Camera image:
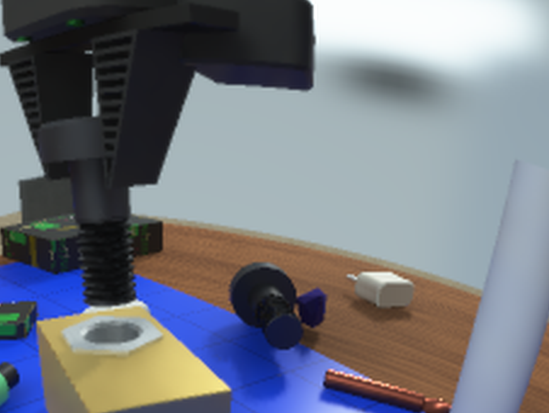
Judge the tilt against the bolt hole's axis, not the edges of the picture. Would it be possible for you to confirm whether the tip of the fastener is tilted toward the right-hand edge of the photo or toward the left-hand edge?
It is tilted toward the right-hand edge.
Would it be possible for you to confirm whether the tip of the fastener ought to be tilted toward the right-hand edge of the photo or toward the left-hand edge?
It ought to be tilted toward the left-hand edge.
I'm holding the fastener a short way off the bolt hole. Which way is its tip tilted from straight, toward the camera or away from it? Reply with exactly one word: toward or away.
toward
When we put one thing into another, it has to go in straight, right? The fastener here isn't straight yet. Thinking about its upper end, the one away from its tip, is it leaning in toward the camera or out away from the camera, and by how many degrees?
Out away from the camera, 4 degrees.
